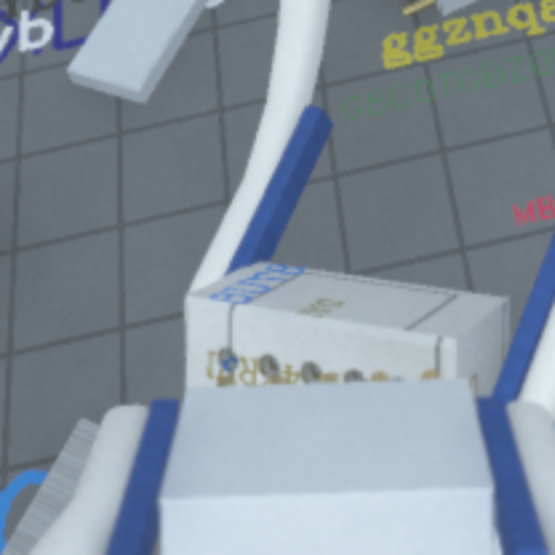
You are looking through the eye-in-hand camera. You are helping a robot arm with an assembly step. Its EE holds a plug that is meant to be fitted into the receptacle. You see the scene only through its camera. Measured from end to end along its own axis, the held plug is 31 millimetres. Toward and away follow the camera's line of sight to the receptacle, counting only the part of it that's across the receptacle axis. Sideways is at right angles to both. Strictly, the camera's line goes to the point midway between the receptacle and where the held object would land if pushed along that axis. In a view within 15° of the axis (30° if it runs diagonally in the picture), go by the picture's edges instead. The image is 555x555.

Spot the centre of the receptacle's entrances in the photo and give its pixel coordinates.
(309, 375)
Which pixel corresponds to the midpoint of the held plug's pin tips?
(328, 382)
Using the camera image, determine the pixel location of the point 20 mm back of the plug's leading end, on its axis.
(328, 471)
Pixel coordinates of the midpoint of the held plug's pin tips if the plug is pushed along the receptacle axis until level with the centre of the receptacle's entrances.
(352, 366)
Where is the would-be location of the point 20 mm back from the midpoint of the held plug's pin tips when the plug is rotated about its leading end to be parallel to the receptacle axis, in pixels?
(223, 455)
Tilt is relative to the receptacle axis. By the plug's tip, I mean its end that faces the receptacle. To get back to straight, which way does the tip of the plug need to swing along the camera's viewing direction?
Toward the camera
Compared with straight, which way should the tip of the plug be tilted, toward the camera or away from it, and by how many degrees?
Toward the camera, 21.6°
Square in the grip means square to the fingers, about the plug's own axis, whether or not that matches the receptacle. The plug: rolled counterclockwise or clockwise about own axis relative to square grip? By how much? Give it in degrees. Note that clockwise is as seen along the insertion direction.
1.3 degrees counterclockwise
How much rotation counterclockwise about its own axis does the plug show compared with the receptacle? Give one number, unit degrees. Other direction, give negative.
1.3
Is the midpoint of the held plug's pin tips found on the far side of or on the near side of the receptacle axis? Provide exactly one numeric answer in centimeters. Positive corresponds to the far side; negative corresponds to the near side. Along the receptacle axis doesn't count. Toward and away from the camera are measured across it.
-0.5
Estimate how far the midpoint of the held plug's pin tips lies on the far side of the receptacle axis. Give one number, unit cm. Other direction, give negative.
-0.5
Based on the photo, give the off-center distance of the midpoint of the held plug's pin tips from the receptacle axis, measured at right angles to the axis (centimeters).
0.5
